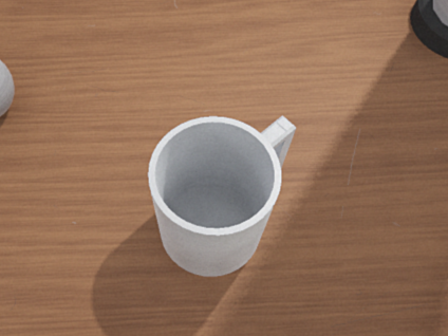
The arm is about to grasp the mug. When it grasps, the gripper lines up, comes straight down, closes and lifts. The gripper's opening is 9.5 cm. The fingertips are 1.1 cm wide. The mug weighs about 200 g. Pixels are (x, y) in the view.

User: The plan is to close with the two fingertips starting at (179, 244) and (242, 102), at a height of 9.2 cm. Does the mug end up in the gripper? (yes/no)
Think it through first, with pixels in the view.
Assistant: Way in: clear.
Between the pads: nothing. They close 0.4 cm short of it.
Answer: no
